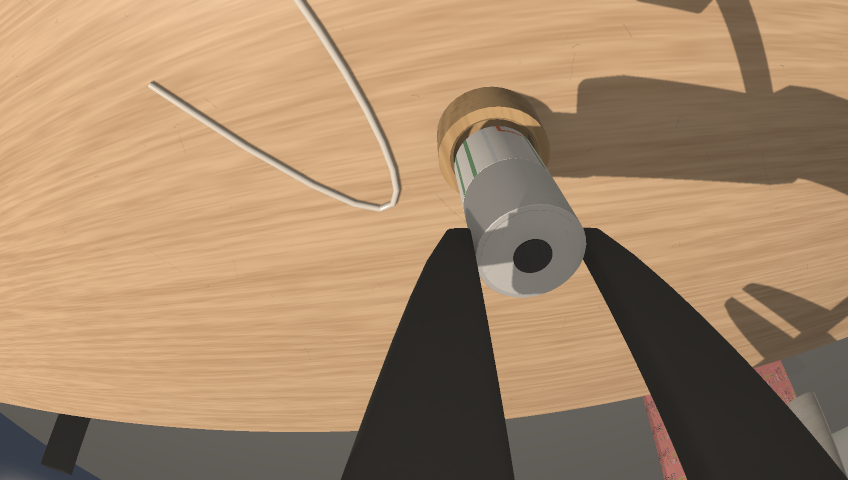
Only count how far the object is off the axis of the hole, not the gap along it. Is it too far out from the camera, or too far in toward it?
Too far out from the camera, 1.0 mm.

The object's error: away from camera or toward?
Away from the camera.

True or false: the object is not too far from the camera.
False

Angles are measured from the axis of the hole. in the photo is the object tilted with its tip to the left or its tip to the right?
left

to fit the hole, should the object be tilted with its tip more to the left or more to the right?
right

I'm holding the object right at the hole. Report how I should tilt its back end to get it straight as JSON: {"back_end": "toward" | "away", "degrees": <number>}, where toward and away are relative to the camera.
{"back_end": "away", "degrees": 8}
